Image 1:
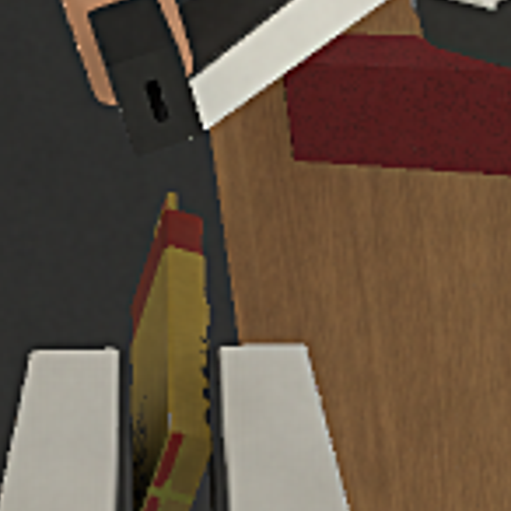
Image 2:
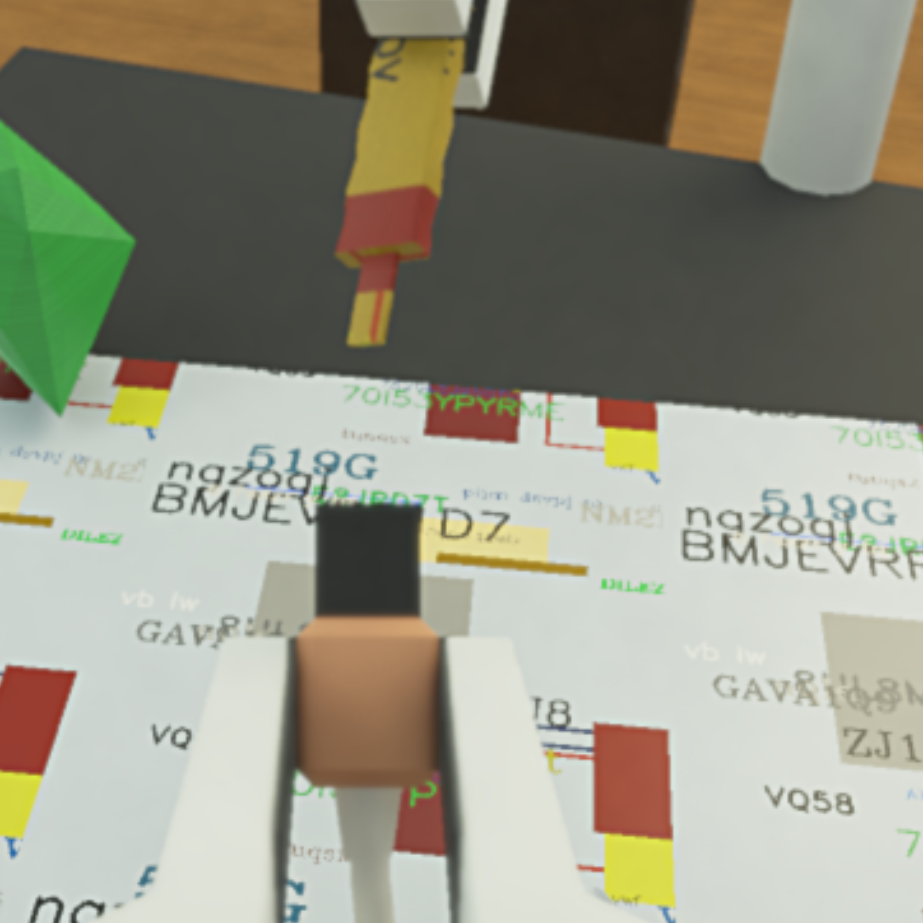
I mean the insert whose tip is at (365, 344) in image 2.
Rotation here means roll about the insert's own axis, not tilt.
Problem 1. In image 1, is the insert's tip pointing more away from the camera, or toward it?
Away

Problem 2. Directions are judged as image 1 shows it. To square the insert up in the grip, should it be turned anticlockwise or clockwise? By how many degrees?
Anticlockwise, 18°
